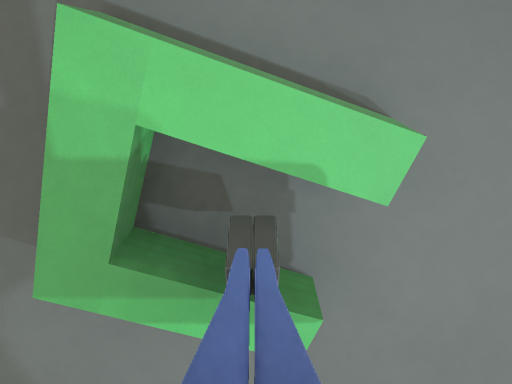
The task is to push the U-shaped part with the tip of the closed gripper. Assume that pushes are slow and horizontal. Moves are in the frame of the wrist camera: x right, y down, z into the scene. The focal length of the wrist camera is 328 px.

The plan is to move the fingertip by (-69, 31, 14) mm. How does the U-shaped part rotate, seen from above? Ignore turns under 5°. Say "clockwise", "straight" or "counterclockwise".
clockwise
